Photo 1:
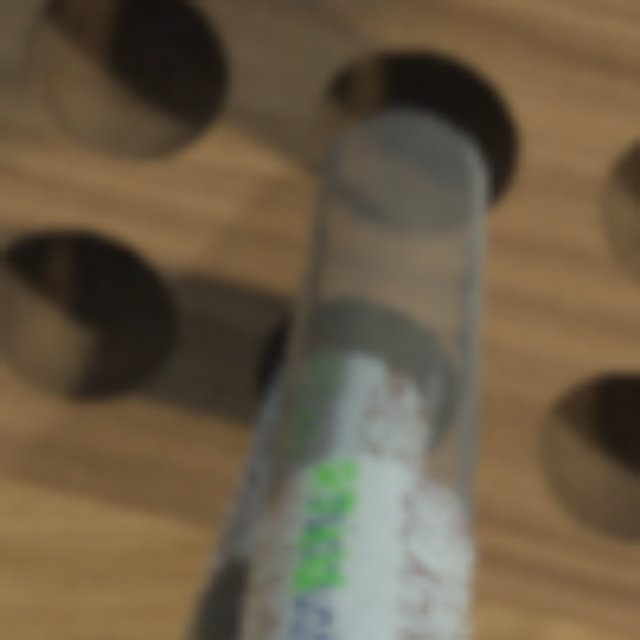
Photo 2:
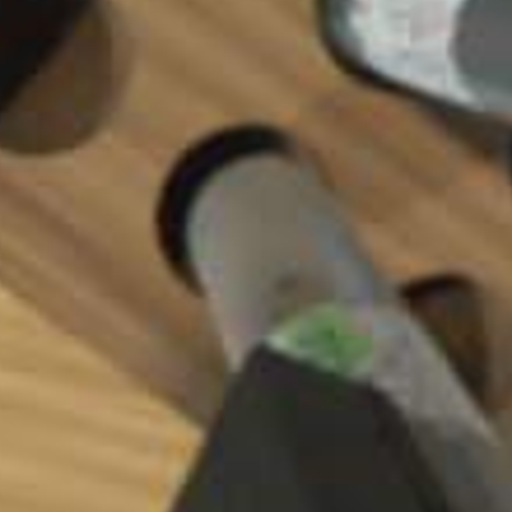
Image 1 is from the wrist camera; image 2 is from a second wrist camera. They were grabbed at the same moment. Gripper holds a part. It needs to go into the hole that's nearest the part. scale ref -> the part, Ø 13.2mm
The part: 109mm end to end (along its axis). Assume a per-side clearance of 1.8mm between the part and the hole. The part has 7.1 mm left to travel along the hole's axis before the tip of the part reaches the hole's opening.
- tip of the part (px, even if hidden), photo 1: (402, 185)
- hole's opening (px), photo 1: (415, 141)
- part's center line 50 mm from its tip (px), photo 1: (368, 516)
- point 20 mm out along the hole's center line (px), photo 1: (373, 271)
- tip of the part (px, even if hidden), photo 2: (263, 229)
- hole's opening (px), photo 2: (245, 216)
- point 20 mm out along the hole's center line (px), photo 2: (302, 257)
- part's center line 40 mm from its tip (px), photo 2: (320, 344)
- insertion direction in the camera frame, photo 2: [-0.14, -0.30, 0.94]
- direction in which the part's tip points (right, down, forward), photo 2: [0.00, -0.33, 0.94]
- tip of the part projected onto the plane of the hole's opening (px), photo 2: (244, 215)
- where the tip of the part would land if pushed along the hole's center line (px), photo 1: (416, 141)

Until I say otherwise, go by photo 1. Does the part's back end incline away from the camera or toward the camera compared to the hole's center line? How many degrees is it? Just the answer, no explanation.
toward, 7°

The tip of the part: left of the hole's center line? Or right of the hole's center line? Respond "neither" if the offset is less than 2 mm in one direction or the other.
neither

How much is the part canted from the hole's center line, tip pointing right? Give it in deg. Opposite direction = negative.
-5

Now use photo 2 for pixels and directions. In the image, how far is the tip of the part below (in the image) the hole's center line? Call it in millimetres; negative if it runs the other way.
0

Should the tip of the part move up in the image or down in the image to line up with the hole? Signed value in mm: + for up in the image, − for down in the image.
0
